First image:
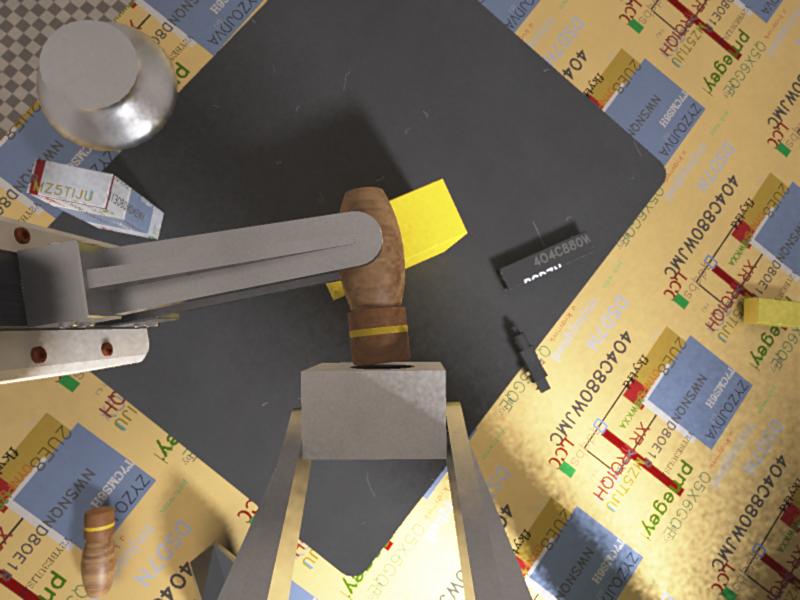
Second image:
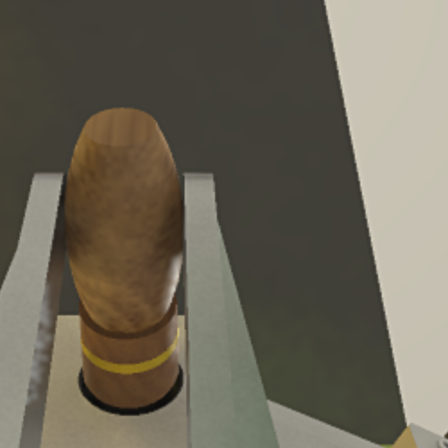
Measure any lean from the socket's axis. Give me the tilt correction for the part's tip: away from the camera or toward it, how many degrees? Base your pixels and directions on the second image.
Toward the camera, 5°
